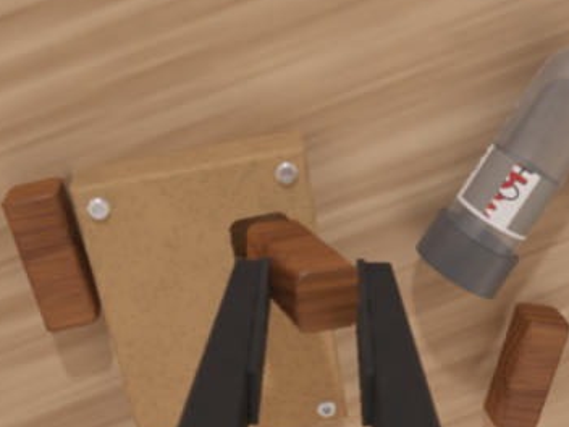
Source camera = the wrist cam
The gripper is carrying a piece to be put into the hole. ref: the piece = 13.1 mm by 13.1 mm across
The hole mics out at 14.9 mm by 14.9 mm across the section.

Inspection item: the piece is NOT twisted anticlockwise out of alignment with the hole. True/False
True
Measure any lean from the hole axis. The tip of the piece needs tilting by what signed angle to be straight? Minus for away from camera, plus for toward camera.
+4°
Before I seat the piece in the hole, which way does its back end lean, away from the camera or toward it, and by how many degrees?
Toward the camera, by 4 degrees.
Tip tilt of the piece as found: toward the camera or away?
As found, the tip is tilted 4° away from the camera.
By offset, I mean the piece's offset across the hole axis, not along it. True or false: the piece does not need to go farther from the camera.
False
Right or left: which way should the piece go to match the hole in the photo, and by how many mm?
Left, 2.4 mm
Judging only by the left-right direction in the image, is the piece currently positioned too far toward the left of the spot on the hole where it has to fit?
No
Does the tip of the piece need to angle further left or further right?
Further right
